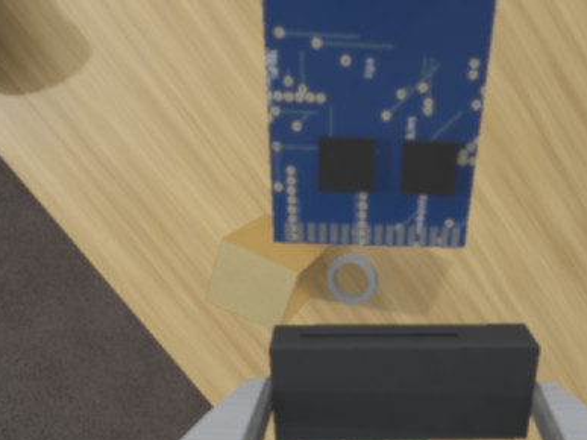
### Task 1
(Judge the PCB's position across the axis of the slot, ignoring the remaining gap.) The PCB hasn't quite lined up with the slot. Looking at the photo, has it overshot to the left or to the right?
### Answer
It has overshot to the left.

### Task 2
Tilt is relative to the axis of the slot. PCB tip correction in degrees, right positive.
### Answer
2

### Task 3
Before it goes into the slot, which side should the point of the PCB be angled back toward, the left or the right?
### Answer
It should be angled back toward the right.

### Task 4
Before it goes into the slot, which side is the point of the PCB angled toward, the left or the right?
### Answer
It's angled toward the left.

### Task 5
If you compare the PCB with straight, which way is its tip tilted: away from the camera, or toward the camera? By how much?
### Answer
Away from the camera, 6 degrees

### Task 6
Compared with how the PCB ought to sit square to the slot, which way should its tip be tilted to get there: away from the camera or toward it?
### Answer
Toward it

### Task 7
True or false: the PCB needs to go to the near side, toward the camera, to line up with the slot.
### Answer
False

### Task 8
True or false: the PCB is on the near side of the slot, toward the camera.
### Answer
True

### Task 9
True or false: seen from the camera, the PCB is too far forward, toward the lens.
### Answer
True
